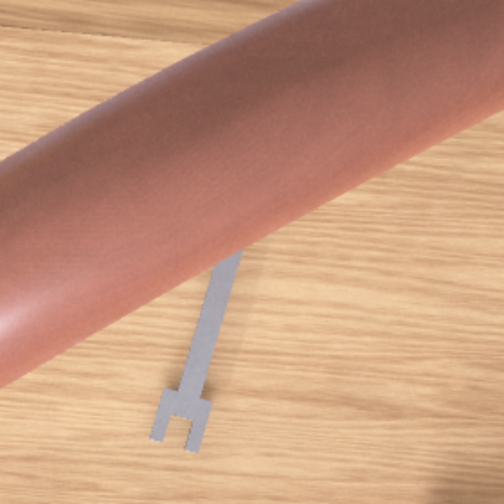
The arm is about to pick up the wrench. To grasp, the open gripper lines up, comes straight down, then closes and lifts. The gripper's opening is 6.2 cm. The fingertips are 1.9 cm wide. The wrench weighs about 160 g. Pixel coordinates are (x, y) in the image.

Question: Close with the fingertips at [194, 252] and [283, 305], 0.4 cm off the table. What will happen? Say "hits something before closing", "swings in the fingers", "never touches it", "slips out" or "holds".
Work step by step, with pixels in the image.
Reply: Way in: clear.
The fingers overlap it by 0.4 cm from their tips.
Width at the pads: 1.6 cm
Once gripped, the pads press on it head-on.
Weight: about 160 g
Center of mass: [208, 326], 3.5 cm horizontally from the middle of where it's gripped
The pads can hold that.
Answer: holds
